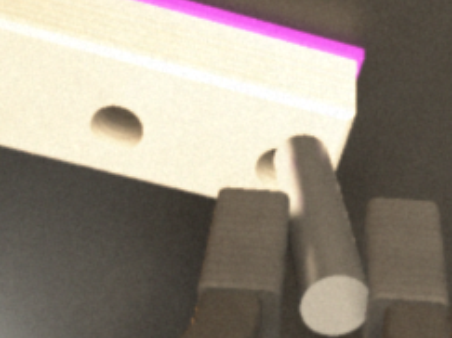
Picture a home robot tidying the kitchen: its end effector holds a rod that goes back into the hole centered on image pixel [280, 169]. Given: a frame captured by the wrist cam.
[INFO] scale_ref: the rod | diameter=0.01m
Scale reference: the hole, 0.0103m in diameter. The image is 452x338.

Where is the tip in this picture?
(302, 159)
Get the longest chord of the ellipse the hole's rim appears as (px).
51 px
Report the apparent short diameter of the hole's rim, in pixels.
42 px
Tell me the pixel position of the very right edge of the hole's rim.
(306, 172)
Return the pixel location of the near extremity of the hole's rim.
(282, 148)
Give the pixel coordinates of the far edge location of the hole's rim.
(278, 190)
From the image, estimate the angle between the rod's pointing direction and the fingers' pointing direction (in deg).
11 degrees
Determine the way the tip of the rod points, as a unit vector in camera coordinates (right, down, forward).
[-0.15, -0.49, 0.86]
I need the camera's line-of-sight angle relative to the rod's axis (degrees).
27 degrees
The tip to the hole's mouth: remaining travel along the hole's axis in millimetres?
15.4 mm
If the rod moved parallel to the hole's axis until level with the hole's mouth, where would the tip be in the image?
(306, 115)
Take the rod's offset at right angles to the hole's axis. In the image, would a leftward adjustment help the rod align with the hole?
Yes
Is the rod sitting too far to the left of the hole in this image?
No
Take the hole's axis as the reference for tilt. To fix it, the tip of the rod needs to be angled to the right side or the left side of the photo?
It needs to be angled to the right side.
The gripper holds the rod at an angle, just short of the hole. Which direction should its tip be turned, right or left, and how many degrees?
Right, 8 degrees
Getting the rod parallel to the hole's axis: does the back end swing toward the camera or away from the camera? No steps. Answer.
away
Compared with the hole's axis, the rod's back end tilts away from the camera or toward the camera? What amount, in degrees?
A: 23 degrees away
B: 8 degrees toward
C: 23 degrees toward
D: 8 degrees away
B
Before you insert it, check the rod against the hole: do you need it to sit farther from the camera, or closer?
Farther
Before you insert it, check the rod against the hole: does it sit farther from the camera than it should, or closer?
Closer
